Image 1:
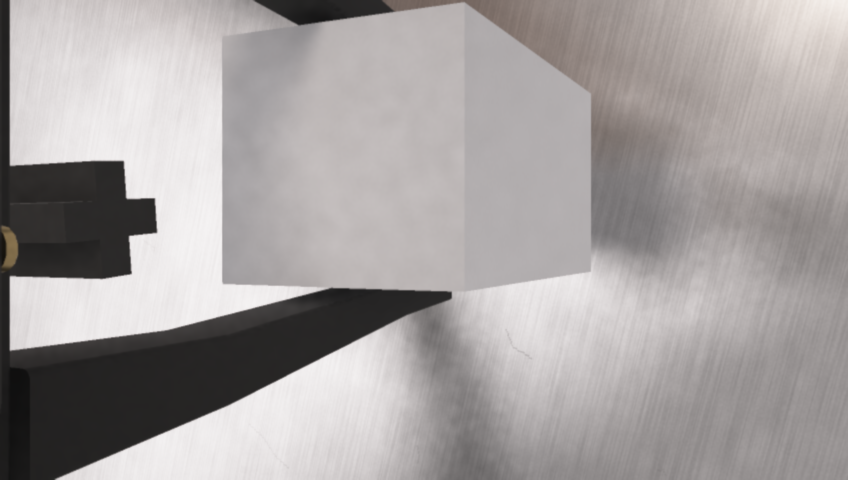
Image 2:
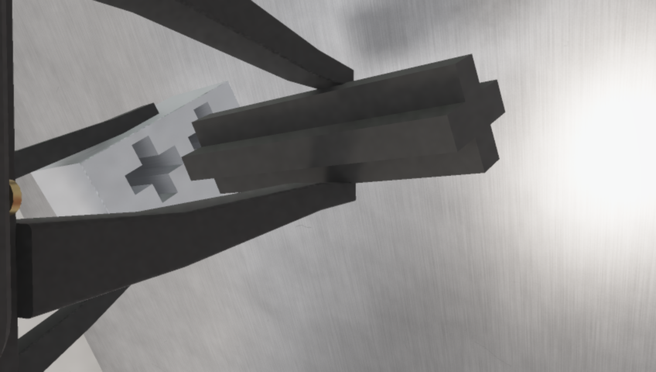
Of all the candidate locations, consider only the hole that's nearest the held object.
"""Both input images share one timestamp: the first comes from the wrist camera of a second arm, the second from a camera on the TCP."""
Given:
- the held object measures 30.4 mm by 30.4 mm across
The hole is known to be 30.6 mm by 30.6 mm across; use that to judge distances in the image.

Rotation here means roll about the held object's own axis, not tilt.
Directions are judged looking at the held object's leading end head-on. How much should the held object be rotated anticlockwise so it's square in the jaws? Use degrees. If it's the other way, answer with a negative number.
24
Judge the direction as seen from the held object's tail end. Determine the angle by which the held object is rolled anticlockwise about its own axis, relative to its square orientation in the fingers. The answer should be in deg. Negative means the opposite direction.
24
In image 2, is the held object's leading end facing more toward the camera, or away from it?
away
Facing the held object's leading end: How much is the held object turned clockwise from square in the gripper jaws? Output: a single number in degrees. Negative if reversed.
24
